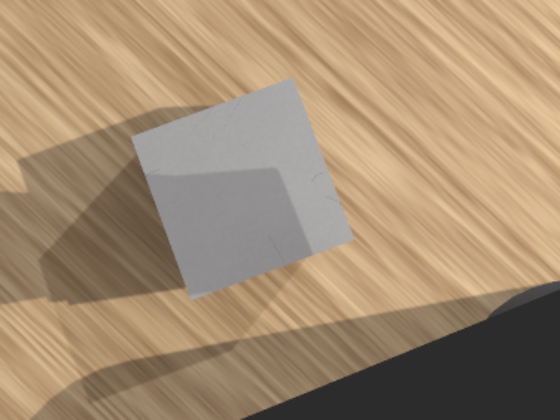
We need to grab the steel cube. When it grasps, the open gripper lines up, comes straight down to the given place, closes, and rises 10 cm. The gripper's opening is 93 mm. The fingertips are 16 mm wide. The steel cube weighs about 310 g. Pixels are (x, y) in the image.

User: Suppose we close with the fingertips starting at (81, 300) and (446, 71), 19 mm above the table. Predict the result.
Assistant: It's held firmly, and lifts cleanly.
